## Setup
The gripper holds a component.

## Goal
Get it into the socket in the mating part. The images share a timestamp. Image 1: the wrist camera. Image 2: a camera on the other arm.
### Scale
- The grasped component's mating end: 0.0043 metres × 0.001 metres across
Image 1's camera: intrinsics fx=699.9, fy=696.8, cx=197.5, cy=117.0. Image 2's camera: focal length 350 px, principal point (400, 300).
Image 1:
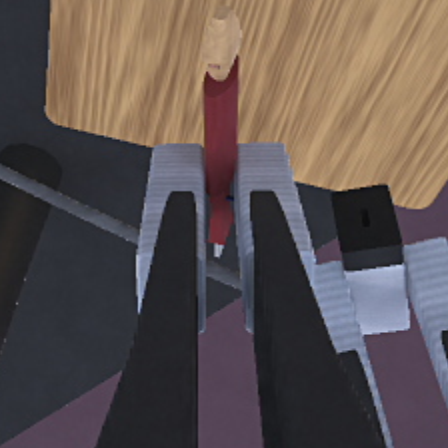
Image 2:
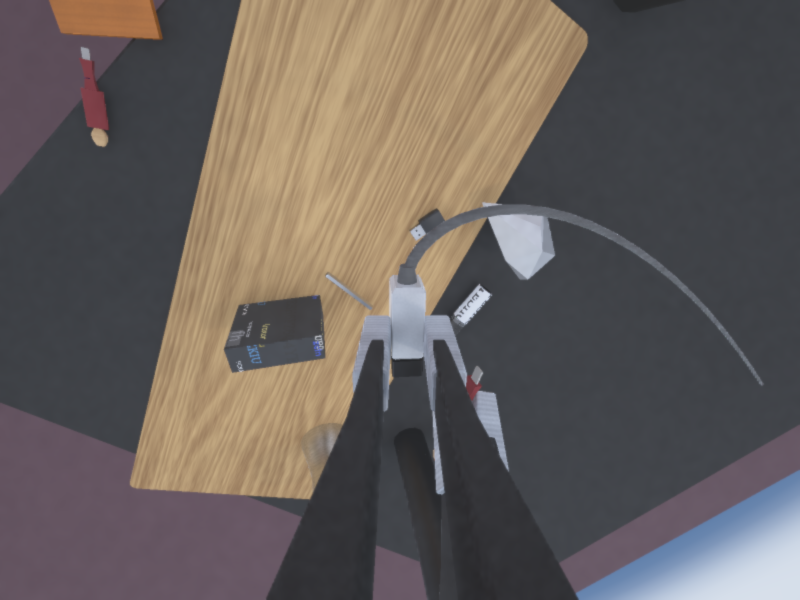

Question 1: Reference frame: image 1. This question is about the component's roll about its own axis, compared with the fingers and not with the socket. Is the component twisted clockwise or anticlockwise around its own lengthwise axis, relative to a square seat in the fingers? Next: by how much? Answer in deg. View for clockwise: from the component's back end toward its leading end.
clockwise, 17°
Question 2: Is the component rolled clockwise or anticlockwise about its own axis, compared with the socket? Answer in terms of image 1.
clockwise
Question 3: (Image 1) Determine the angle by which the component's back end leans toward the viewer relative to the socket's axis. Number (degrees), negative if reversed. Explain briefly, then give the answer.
If it were straight, the component would be seen about 36° from end-on
It's seen about 37° from end-on
Its back end leans 37 - 36 = 1° away from the viewer, so its leading end points toward the viewer
So: -1
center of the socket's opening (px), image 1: (364, 217)
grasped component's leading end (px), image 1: (219, 249)
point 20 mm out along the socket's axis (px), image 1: (355, 156)
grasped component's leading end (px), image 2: (479, 369)
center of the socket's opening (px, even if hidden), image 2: (405, 365)
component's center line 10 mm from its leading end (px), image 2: (471, 387)
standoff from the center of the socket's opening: 1.3 mm
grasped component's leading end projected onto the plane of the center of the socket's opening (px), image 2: (479, 366)
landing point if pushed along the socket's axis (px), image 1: (221, 252)
